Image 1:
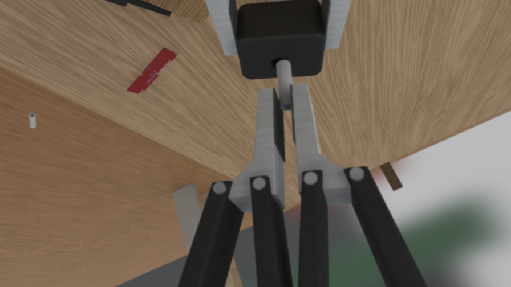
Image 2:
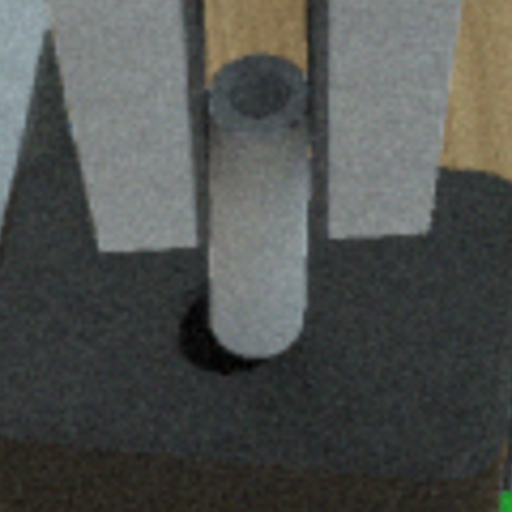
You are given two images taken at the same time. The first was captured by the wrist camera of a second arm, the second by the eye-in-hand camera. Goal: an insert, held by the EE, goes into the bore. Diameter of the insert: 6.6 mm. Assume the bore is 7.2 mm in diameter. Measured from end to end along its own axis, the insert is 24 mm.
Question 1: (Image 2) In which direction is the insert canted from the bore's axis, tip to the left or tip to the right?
left
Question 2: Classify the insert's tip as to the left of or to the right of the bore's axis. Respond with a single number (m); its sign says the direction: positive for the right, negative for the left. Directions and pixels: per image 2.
0.0021
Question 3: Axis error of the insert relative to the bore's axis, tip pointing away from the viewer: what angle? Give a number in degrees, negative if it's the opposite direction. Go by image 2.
2
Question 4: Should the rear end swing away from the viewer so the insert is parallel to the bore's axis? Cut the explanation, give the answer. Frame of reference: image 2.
yes
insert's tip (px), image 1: (283, 64)
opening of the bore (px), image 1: (278, 64)
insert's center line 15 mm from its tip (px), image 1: (285, 90)
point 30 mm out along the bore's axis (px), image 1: (280, 117)
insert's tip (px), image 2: (257, 317)
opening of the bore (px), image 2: (228, 325)
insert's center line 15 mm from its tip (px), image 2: (258, 181)
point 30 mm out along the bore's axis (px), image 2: (209, 15)
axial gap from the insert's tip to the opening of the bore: 0.0007 m
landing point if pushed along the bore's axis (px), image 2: (257, 324)
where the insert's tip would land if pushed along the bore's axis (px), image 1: (283, 63)
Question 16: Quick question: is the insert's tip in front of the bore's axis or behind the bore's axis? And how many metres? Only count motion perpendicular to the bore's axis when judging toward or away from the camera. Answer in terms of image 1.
in front, 0.0003 m
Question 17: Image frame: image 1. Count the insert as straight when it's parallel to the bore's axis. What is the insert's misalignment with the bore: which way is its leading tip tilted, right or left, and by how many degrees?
Left, 2 degrees
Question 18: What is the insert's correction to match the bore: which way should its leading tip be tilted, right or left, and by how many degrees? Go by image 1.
Right, 2 degrees
